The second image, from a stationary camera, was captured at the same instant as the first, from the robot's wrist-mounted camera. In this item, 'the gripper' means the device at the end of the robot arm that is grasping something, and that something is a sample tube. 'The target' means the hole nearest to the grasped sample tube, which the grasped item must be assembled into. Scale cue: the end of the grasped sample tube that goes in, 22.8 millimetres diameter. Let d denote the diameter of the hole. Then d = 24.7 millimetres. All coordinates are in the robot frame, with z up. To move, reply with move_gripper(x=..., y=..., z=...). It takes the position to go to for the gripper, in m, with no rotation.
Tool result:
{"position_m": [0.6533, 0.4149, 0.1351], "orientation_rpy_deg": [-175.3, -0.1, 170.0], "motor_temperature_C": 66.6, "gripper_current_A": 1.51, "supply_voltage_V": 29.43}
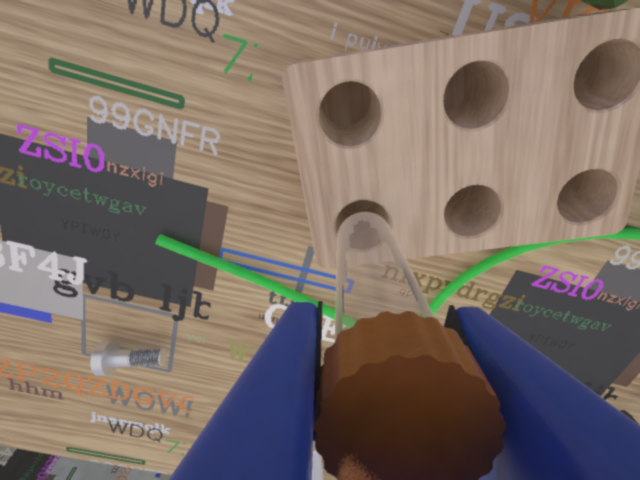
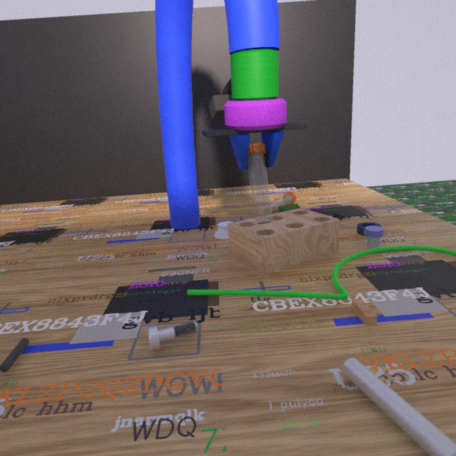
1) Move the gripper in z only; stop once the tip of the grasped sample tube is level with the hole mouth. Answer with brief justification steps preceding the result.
Now at [0.6533, 0.4149, 0.1351]
Move by [0.0000, 0.0000, -0.0133]
x: 0.6533 + 0.0000 = 0.6533
y: 0.4149 + 0.0000 = 0.4149
z: 0.1351 - 0.0133 = 0.1218
Answer: move_gripper(x=0.6533, y=0.4149, z=0.1218)
